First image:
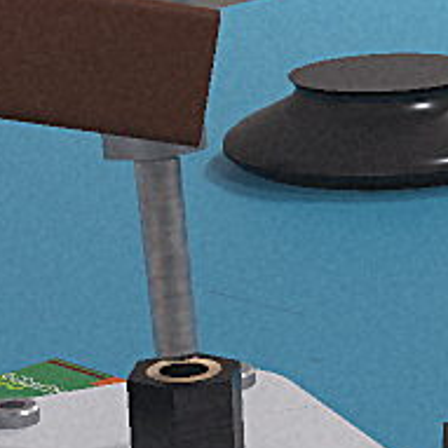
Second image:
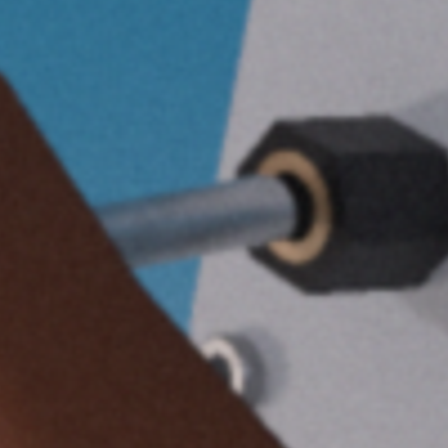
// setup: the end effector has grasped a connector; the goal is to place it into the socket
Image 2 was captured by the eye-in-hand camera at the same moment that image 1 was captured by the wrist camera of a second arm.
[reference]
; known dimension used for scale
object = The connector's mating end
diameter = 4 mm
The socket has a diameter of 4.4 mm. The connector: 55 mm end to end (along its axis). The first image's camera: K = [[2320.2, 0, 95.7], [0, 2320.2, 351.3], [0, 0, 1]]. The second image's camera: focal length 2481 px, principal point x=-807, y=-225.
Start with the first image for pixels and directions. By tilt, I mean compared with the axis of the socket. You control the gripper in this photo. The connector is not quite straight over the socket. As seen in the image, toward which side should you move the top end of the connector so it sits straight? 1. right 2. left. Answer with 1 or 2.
1

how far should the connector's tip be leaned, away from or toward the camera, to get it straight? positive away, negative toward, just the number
+6°

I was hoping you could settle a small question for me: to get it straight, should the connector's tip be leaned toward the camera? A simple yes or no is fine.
No

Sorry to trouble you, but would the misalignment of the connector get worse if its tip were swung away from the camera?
No
